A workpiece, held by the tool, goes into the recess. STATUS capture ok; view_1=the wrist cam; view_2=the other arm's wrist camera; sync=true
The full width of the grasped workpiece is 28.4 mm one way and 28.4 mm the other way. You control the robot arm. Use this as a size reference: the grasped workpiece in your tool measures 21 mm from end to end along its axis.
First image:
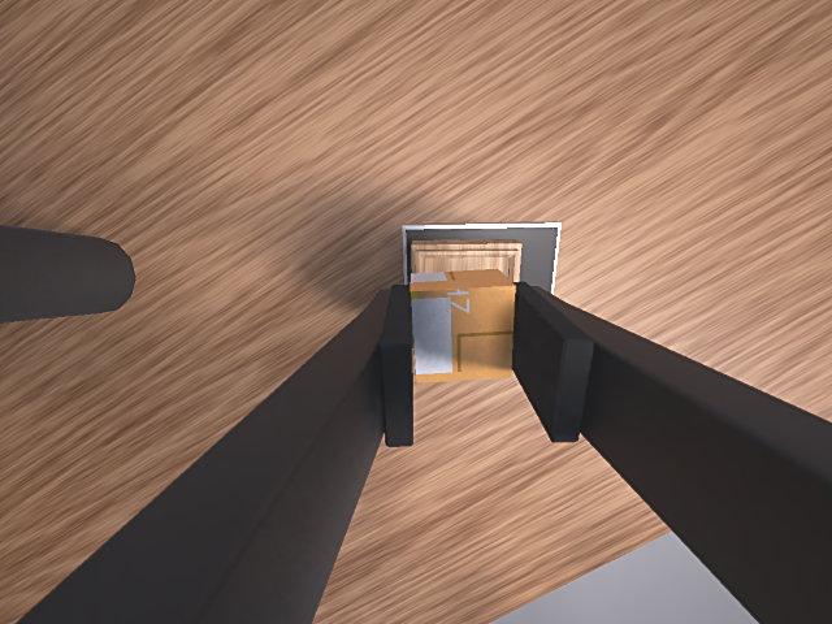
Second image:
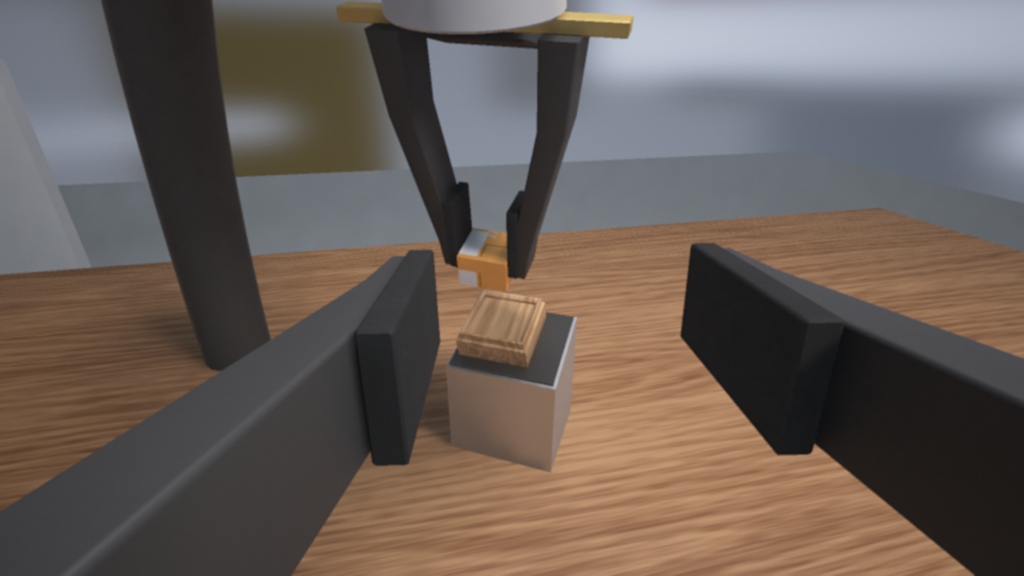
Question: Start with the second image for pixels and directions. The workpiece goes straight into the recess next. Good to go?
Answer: No. Swing the workpiece's tail end 3.4° left, pivoting on its leading end. Move the workpiece 3.2 mm right and 7.2 mm closer to the camera. Then push it straight in.
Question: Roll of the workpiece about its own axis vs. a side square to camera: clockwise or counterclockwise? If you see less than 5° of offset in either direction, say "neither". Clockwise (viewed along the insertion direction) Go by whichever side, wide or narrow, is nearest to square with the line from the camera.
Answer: clockwise
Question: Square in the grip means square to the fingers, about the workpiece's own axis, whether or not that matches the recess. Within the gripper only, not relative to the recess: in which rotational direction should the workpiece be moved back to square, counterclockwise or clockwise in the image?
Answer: Clockwise
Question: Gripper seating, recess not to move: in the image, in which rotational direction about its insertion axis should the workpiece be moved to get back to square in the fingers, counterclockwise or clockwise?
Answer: Clockwise
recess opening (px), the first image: [465, 300]
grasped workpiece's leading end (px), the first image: [455, 312]
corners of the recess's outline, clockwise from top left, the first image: [422, 258], [511, 257], [505, 339], [423, 338]
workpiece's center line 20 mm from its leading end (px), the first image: [463, 336]
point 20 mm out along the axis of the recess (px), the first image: [469, 316]
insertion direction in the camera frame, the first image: [0.06, -0.33, 0.94]
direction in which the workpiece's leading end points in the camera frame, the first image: [-0.01, -0.34, 0.94]
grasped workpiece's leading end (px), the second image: [490, 272]
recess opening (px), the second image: [501, 315]
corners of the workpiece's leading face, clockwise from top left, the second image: [475, 254], [519, 261], [506, 292], [459, 283]
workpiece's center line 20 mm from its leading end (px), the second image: [488, 246]
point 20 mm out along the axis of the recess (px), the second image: [498, 291]
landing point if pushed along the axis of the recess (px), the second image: [495, 308]
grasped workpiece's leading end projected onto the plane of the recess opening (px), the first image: [451, 288]
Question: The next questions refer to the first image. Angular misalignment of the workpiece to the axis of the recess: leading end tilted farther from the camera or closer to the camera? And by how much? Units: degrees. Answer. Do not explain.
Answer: closer, 1.1°
